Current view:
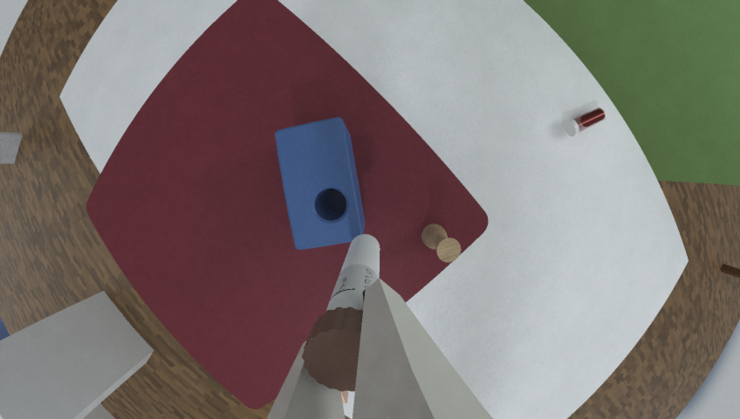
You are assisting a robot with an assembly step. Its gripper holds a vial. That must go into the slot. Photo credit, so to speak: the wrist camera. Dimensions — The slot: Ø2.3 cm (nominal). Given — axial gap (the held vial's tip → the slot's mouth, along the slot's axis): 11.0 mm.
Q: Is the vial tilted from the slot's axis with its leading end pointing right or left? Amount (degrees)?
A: Right, 2 deg
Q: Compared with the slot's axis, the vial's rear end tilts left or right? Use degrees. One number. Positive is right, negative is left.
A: -2
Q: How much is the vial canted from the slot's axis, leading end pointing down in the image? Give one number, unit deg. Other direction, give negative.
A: -3
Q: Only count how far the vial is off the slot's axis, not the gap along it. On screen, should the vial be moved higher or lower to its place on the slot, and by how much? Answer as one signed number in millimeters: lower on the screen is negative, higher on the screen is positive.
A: +28 mm
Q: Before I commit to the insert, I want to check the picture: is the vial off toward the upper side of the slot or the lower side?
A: It's off toward the lower side in the picture.
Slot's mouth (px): [330, 204]
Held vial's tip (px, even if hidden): [365, 248]
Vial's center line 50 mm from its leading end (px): [359, 276]
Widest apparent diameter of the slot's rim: 33 px
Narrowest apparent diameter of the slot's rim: 32 px
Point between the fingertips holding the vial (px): [348, 319]
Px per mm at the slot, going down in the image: 1.4
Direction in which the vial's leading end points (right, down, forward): [0.04, -0.16, 0.99]
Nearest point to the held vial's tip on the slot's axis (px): [327, 206]
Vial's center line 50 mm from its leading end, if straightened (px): [362, 270]
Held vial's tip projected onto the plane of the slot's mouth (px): [365, 244]
